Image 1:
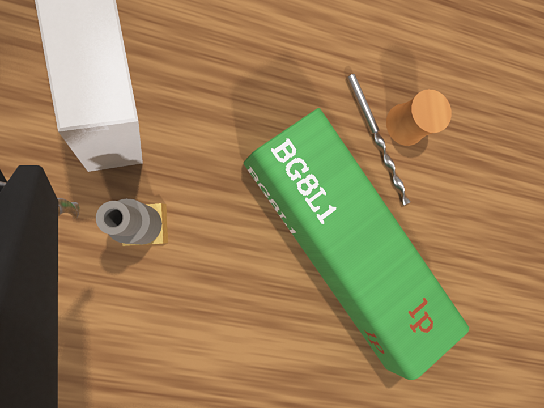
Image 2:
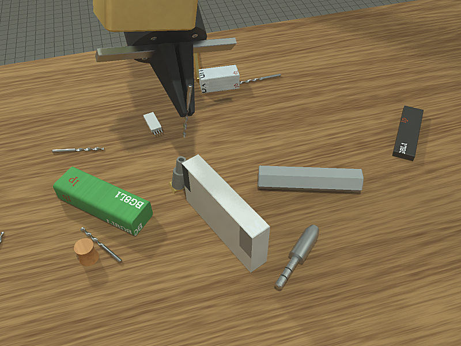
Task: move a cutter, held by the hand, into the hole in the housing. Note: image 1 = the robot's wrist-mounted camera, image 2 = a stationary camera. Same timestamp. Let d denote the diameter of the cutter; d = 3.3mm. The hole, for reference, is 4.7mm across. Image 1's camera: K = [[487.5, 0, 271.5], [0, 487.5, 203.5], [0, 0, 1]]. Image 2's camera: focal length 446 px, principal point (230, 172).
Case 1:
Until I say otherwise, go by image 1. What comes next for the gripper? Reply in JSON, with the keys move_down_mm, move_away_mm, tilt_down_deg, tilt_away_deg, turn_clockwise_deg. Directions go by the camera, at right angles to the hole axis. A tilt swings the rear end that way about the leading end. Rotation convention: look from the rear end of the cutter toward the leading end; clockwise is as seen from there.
{"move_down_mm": -0.4, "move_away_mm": 0.2, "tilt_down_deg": 0, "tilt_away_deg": 0, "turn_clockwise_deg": 0}
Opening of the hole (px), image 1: (112, 217)
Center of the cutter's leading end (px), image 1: (75, 210)
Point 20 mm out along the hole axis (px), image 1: (85, 211)
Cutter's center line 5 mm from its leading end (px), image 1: (65, 208)
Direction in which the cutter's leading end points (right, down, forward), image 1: [-0.04, 0.10, 0.99]
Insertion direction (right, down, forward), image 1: [-0.04, 0.10, 0.99]
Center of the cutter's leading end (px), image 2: (183, 136)
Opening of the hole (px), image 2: (181, 159)
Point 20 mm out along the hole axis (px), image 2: (183, 142)
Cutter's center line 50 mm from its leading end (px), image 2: (190, 85)
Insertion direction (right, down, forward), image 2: [-0.16, 0.72, 0.68]
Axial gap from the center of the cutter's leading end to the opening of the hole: 25.8 mm
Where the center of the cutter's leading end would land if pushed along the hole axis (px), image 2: (181, 159)
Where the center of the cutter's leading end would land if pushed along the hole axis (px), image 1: (113, 219)
